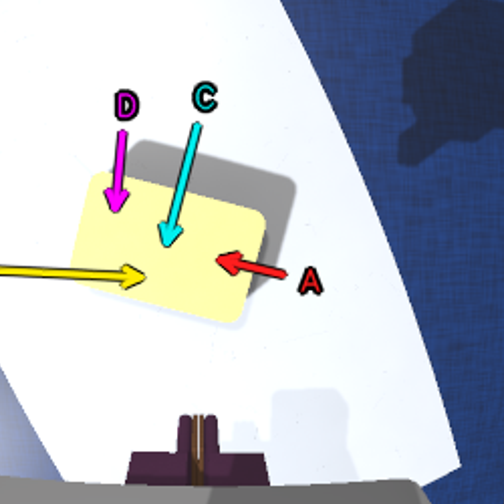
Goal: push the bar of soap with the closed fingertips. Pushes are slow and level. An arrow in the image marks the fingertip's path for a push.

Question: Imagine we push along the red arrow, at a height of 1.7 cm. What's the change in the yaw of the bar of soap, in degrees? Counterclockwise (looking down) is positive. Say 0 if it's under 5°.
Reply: 0
